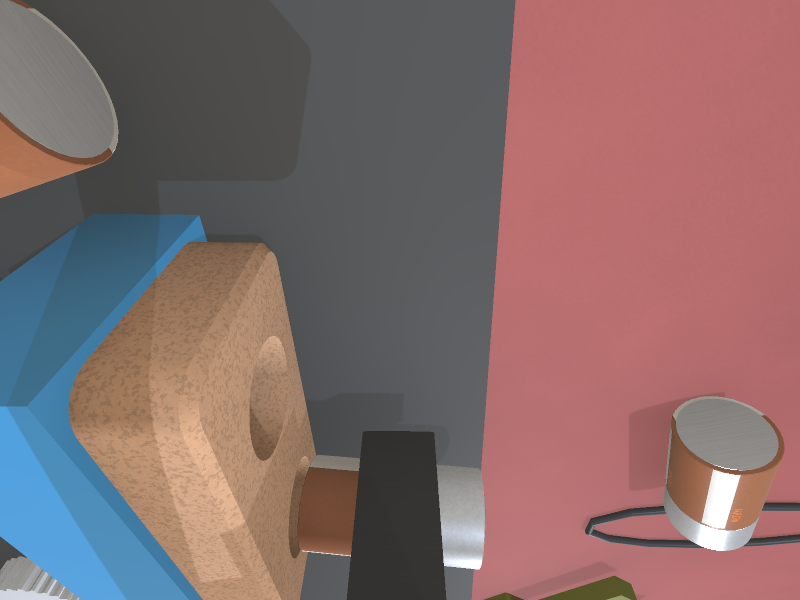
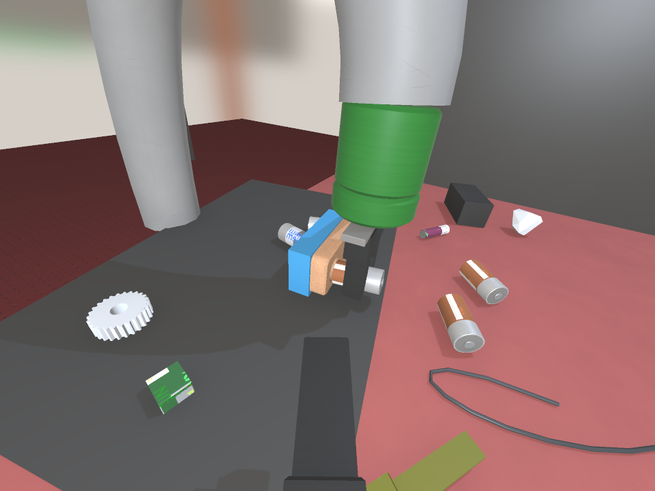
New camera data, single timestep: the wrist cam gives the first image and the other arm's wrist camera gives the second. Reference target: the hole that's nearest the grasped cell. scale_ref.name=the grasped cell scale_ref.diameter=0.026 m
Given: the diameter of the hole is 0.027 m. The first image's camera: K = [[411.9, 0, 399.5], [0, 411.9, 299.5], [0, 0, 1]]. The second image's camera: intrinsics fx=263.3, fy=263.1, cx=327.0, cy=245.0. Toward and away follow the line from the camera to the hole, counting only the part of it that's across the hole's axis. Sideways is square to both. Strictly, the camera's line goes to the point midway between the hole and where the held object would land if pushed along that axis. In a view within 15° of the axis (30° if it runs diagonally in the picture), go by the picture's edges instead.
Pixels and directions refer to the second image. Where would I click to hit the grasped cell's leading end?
(335, 271)

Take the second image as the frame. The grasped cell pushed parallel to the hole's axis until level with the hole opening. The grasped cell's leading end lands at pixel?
(333, 270)

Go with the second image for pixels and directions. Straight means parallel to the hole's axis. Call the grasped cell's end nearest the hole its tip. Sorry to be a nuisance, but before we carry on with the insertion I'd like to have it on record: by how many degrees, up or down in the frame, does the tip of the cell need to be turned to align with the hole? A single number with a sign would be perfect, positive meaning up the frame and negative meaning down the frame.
+4°

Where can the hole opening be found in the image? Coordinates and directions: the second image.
(334, 269)

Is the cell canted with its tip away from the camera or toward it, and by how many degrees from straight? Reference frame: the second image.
Tip away from the camera, 3°

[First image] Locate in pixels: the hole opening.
(300, 504)

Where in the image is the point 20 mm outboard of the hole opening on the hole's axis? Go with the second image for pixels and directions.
(351, 274)

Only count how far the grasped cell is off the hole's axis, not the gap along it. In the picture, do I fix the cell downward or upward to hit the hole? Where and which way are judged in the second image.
Fix it upward in the picture.

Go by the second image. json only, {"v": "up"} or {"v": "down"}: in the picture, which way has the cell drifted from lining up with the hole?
{"v": "down"}

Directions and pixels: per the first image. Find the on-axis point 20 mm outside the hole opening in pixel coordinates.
(368, 505)

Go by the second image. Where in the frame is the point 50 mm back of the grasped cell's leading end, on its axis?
(381, 282)

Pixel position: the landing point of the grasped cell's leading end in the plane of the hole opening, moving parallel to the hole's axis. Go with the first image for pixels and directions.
(302, 500)

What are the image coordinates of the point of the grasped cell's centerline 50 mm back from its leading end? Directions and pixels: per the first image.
(479, 516)

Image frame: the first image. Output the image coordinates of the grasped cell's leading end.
(310, 500)

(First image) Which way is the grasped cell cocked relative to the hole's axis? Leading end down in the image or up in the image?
Up

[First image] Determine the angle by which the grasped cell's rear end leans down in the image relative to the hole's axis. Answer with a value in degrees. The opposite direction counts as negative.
4

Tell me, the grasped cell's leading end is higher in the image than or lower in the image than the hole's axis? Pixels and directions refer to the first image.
Higher

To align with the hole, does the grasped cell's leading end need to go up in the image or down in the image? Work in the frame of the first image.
Down
